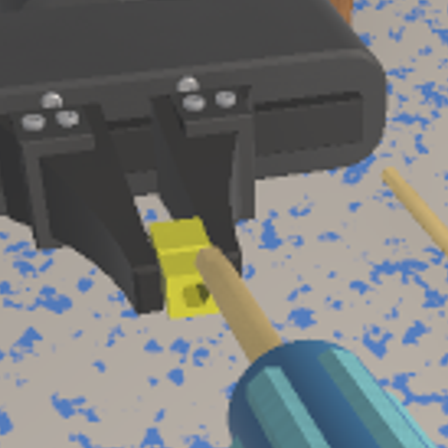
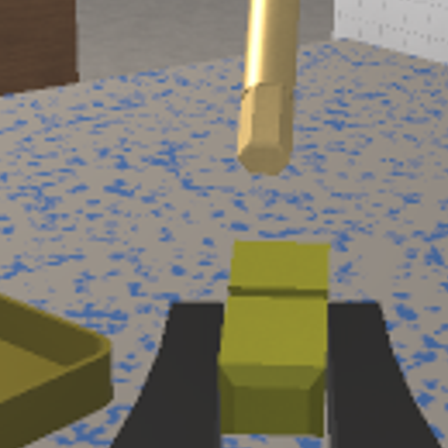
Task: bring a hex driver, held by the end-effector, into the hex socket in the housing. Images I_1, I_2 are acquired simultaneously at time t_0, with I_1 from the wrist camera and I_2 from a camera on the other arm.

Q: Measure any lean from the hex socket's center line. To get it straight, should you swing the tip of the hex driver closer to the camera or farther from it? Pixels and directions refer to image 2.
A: closer
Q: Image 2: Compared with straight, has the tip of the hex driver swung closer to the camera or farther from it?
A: farther
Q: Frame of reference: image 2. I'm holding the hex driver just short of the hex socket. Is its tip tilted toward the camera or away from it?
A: Away from the camera.
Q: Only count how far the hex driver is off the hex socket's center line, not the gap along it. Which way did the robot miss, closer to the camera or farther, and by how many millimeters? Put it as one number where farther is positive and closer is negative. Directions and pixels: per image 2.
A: -12.1 mm
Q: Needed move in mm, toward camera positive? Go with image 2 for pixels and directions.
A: -12.1 mm
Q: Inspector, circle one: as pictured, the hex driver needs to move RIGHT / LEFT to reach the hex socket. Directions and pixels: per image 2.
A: Right
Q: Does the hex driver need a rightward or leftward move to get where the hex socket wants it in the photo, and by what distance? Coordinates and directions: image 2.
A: Rightward, 3.4 mm
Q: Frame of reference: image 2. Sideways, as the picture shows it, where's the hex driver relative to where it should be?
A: Too far left
